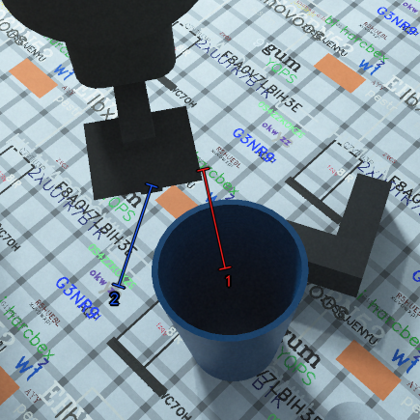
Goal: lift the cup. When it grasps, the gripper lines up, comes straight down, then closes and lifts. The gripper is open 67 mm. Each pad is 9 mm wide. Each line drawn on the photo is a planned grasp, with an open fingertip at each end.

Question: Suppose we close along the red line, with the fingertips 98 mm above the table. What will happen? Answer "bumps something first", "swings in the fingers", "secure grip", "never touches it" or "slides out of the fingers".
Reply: secure grip
